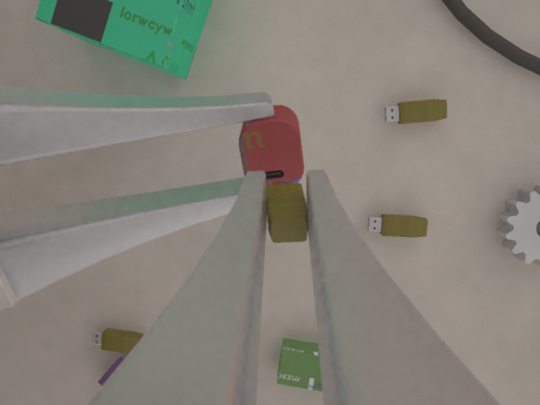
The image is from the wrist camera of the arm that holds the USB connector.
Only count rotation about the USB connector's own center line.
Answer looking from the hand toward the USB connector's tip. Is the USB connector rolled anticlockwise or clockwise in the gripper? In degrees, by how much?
0°
